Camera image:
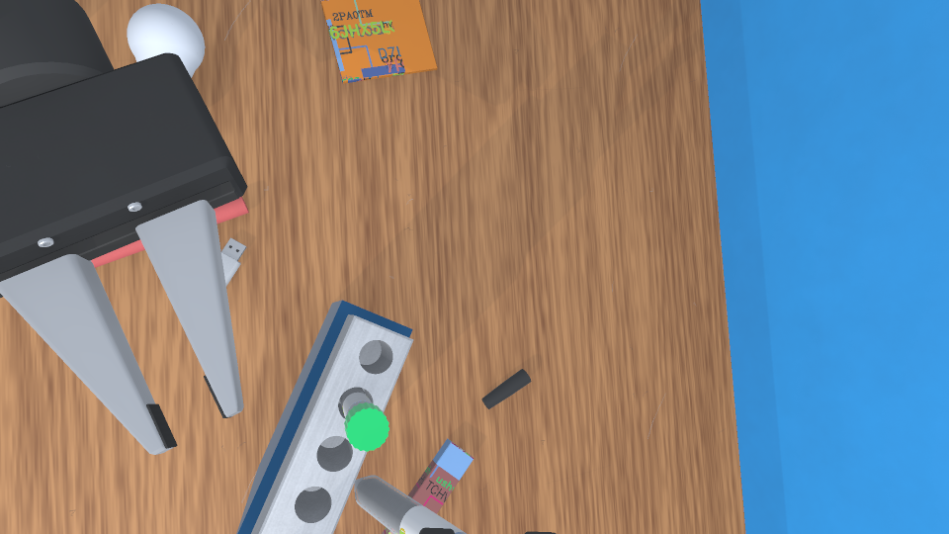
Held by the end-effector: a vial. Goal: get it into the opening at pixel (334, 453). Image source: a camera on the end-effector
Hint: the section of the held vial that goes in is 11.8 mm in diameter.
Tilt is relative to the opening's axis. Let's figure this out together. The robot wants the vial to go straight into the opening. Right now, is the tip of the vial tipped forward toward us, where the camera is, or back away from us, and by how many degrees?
Forward toward us, 7 degrees.

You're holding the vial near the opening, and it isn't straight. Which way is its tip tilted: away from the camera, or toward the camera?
toward

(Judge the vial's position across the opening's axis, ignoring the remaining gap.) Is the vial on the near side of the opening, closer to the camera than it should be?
No

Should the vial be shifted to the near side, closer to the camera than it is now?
Yes

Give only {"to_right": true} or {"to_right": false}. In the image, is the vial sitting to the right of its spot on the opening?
{"to_right": true}

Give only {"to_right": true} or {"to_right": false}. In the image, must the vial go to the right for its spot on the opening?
{"to_right": false}

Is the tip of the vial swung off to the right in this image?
No.

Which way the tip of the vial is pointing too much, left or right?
It points too much to the left.
